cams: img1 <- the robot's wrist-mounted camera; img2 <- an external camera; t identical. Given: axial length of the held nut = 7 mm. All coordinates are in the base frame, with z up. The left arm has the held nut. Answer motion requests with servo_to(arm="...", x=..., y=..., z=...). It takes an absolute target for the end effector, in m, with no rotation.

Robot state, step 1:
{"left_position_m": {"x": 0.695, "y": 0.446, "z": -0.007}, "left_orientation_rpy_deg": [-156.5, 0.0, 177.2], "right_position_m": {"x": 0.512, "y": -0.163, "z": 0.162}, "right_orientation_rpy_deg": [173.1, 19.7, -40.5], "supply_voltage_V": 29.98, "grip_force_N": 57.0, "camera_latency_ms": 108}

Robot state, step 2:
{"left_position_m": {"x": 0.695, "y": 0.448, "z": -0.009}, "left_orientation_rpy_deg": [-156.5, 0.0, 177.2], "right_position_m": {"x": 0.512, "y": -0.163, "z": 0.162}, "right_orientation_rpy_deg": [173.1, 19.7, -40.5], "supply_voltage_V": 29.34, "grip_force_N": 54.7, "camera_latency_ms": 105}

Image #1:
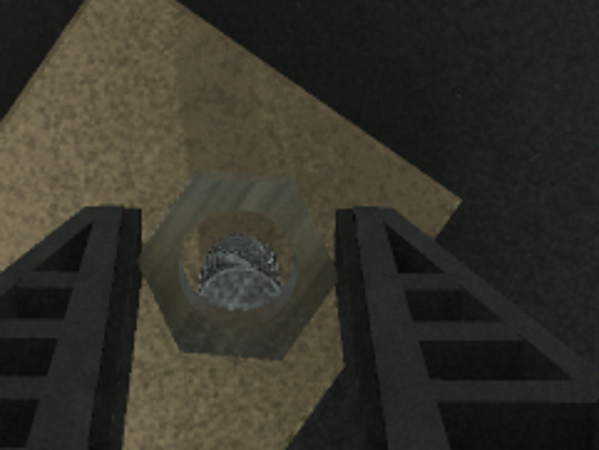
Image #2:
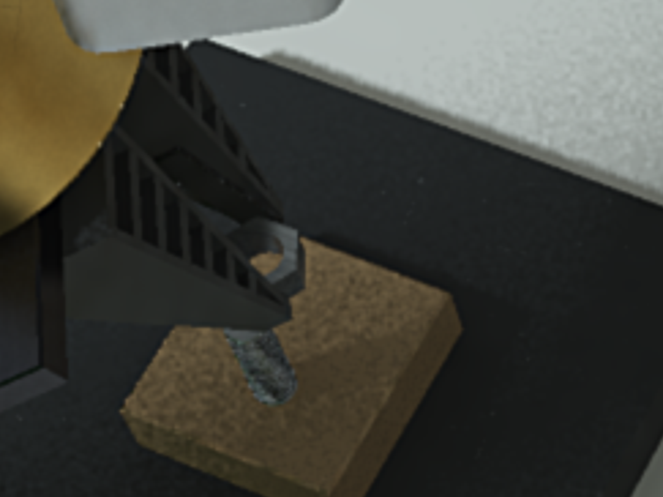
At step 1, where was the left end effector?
{"x": 0.695, "y": 0.446, "z": -0.007}
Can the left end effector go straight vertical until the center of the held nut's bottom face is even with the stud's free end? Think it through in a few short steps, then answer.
Now at {"x": 0.695, "y": 0.448, "z": -0.009}
Move by {"x": 0.000, "y": 0.000, "z": -0.013}
x: 0.695 + 0.000 = 0.695
y: 0.448 + 0.000 = 0.448
z: -0.009 - 0.013 = -0.022
So: servo_to(arm="left", x=0.695, y=0.448, z=-0.022)
